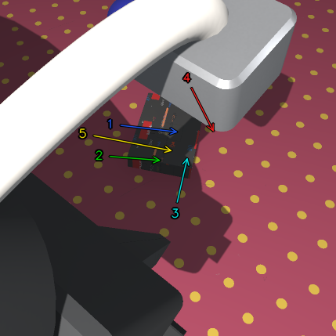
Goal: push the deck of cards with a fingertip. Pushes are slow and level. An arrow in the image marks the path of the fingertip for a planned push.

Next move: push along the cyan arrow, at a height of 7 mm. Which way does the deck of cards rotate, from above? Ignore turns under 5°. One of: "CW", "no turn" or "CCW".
CCW
